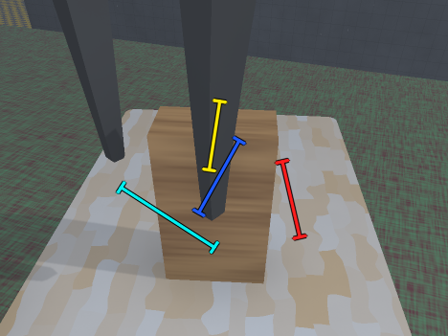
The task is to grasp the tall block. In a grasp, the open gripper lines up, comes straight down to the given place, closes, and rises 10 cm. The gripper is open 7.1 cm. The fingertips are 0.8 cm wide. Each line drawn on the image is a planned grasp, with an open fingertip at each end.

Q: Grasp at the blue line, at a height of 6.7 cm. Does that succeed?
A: Yes.
